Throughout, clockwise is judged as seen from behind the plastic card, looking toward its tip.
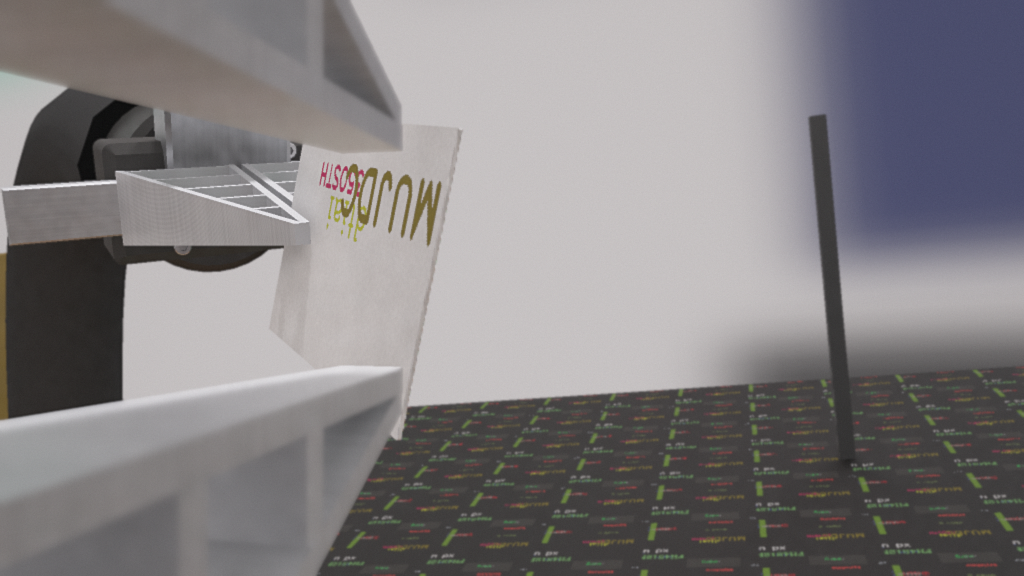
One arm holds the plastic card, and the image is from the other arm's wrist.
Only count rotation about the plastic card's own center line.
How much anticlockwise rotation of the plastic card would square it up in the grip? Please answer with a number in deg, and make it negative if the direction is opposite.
-15

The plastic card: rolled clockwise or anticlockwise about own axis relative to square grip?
Anticlockwise
